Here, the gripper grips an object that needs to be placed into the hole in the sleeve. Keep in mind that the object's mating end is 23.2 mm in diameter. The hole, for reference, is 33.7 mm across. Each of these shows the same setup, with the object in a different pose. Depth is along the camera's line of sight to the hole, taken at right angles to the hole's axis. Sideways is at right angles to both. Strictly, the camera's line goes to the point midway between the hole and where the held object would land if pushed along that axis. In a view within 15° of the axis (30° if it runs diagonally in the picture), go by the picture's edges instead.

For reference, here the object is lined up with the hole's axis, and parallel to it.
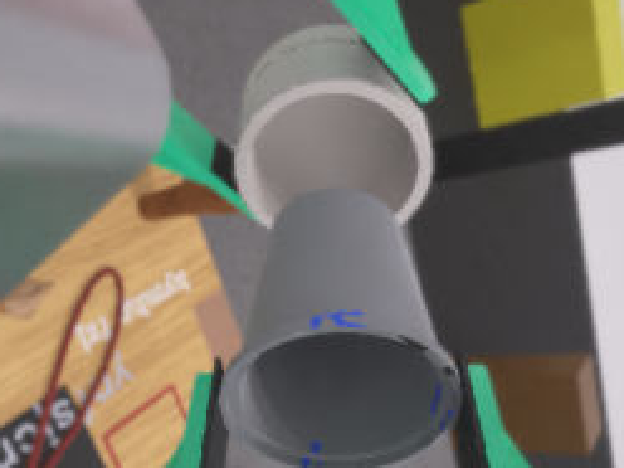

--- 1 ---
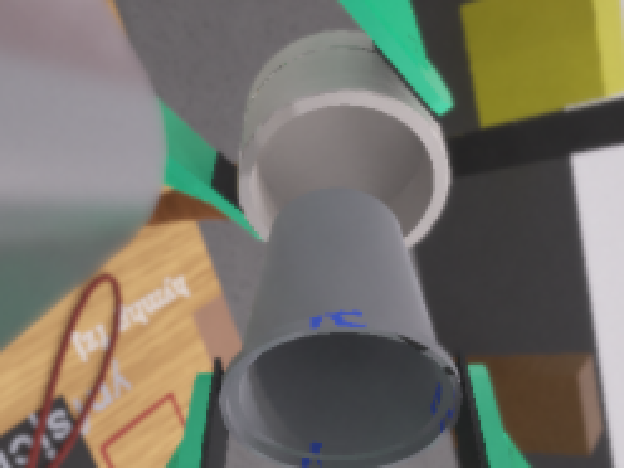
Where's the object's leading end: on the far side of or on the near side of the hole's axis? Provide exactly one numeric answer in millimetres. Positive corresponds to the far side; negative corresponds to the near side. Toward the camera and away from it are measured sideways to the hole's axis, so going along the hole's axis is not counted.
3
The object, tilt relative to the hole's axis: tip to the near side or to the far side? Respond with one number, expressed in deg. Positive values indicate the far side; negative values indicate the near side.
0
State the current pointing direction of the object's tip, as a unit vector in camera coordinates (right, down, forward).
[0.01, -0.72, 0.69]

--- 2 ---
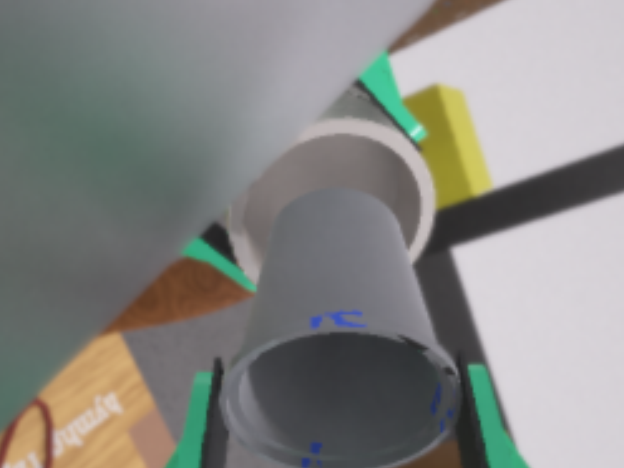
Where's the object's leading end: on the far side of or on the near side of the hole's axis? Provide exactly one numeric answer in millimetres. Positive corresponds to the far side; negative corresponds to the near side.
-1
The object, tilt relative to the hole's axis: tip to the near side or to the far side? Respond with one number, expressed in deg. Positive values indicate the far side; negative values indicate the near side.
-5
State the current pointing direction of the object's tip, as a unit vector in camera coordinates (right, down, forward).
[0.01, -0.72, 0.69]

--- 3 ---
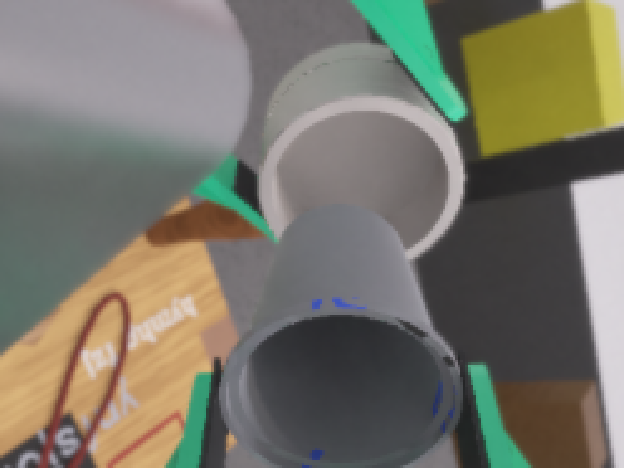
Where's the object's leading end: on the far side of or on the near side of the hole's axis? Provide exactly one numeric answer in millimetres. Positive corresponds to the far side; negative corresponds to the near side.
4
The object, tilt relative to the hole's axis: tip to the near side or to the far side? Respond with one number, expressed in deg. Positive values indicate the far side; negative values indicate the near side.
6
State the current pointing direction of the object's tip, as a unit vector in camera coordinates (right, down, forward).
[0.03, -0.62, 0.78]

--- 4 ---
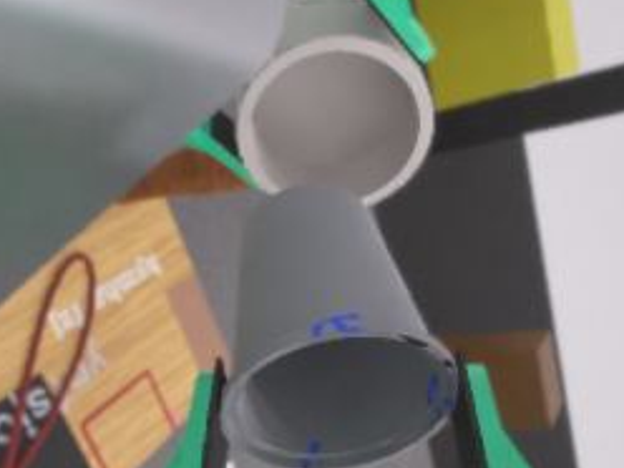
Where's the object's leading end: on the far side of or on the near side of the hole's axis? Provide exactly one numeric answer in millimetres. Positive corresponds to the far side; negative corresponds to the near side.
3
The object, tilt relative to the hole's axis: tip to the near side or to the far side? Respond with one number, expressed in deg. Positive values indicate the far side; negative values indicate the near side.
-2
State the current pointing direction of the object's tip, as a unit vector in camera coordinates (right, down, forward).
[-0.13, -0.74, 0.66]

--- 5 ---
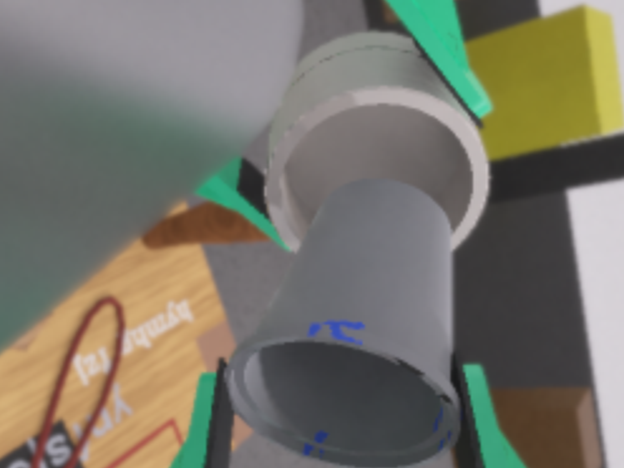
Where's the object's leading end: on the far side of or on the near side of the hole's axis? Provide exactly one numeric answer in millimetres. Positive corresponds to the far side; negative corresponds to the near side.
3
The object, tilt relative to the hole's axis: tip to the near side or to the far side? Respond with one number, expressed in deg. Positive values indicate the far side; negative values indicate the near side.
-6
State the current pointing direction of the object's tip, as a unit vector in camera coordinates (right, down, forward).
[0.24, -0.77, 0.59]

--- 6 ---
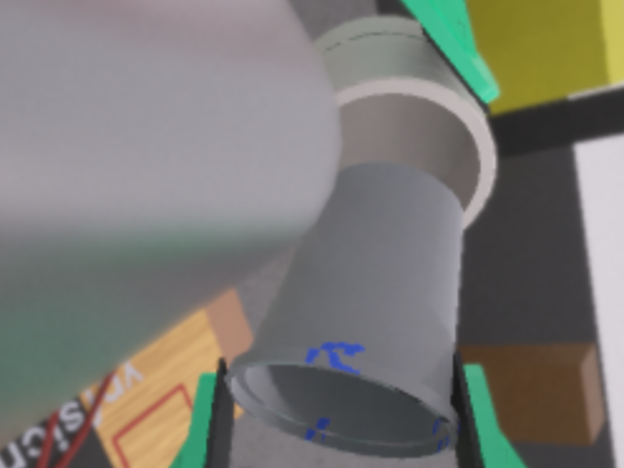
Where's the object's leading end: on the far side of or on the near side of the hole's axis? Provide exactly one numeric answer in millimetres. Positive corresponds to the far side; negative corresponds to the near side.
-3
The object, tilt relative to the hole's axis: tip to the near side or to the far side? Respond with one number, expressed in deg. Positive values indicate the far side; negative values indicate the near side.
-13
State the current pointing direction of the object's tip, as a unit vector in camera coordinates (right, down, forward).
[0.26, -0.86, 0.43]

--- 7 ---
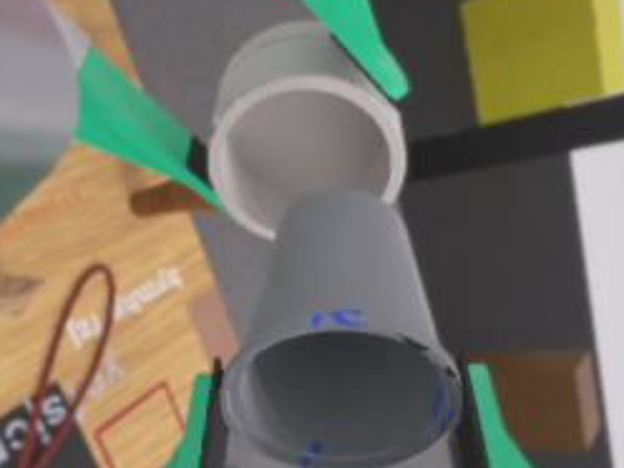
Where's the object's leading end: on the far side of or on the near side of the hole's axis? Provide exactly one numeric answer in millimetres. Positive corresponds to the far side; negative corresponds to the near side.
1
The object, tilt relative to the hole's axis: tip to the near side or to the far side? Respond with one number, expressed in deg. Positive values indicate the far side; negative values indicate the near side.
1
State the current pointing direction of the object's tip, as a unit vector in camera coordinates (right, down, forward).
[0.03, -0.71, 0.70]
